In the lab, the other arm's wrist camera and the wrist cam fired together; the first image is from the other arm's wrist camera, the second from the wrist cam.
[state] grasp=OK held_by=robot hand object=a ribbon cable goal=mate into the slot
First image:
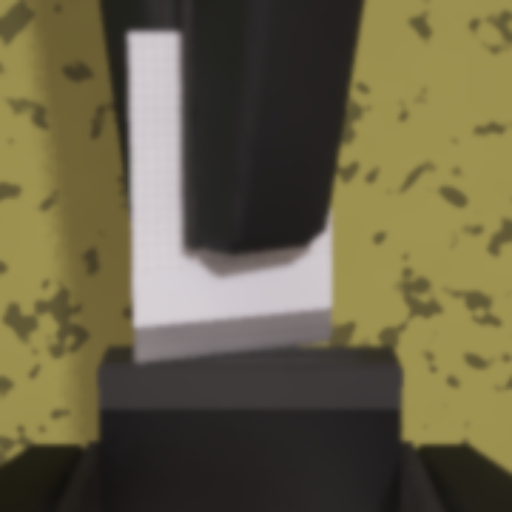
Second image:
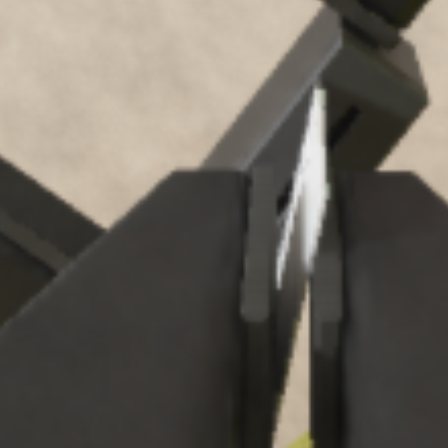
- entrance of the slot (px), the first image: (250, 354)
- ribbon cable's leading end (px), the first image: (235, 351)
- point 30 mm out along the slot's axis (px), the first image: (250, 81)
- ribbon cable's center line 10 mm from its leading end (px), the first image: (235, 263)
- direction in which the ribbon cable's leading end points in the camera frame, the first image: [0.00, 0.98, 0.19]
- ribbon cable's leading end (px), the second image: (290, 211)
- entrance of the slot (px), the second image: (270, 219)
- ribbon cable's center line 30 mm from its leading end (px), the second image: (289, 336)
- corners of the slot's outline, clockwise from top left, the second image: (351, 106), (360, 113), (191, 330), (182, 323)
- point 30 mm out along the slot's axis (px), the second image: (264, 346)
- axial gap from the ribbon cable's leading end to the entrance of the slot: 0.1 mm
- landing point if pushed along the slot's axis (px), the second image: (290, 210)
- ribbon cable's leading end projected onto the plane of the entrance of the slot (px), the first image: (235, 352)
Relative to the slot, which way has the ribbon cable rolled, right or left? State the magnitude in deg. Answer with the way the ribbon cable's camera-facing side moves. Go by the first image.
right, 25°
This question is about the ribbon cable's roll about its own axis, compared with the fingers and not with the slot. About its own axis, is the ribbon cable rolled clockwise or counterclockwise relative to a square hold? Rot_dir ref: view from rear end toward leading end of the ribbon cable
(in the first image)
clockwise
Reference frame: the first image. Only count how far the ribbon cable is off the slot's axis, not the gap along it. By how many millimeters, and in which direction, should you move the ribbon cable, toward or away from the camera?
0.9 mm toward the camera
